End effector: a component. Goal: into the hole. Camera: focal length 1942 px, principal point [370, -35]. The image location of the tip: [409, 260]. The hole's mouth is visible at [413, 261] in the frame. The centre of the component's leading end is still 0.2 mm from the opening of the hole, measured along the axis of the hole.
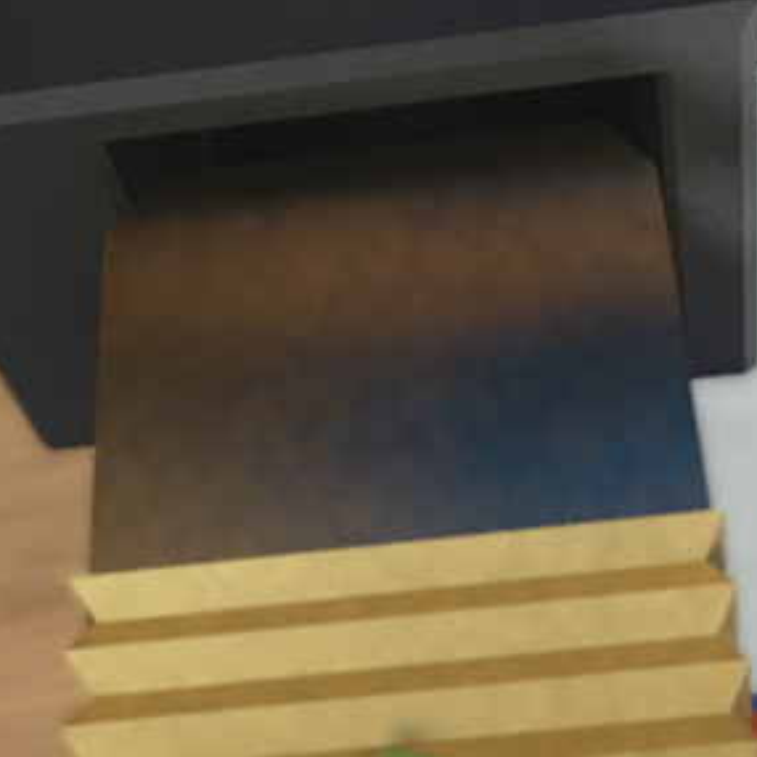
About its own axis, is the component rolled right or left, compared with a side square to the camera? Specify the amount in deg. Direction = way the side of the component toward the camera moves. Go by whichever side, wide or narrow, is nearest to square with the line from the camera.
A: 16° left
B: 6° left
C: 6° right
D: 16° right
B
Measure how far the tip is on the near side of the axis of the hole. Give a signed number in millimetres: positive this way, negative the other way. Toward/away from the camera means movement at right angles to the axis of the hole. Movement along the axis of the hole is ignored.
1
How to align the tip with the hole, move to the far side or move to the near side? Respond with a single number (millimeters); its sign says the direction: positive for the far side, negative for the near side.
1
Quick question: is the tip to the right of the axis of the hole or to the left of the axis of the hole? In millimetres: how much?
0 mm
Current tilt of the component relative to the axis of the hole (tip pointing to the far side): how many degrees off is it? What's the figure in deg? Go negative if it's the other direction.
0
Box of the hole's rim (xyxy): [99, 79, 677, 407]
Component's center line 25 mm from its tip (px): [436, 667]
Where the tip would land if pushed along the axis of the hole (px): [409, 257]
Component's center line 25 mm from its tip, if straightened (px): [435, 666]
